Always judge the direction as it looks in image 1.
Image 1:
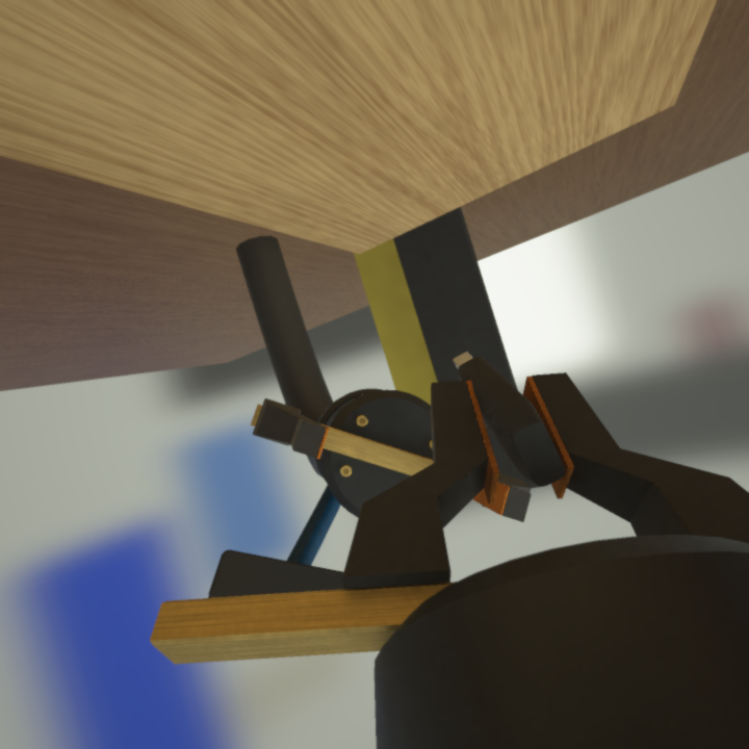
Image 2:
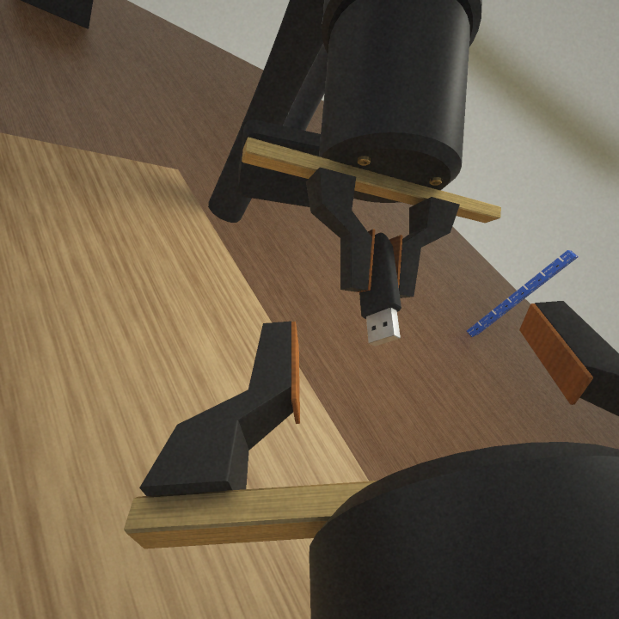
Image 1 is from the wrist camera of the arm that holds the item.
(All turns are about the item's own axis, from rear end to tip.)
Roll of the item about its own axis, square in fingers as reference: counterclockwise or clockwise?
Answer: Counterclockwise
